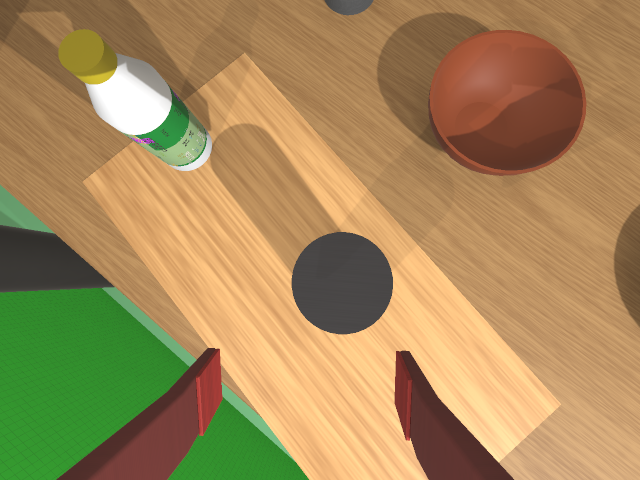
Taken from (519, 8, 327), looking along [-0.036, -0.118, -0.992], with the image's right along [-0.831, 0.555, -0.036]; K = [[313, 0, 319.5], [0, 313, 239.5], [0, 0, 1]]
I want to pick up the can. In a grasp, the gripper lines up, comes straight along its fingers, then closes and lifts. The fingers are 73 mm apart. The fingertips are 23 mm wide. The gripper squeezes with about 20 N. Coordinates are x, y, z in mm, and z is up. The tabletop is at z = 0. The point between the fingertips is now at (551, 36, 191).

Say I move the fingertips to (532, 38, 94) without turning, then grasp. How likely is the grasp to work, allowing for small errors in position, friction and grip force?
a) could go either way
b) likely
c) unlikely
a

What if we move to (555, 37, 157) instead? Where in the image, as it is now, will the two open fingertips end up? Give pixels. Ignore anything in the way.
(237, 361) and (376, 363)

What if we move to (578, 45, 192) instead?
(175, 433) and (352, 437)

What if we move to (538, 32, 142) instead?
(265, 328) and (391, 330)

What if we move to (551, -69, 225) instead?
(34, 145) and (238, 143)
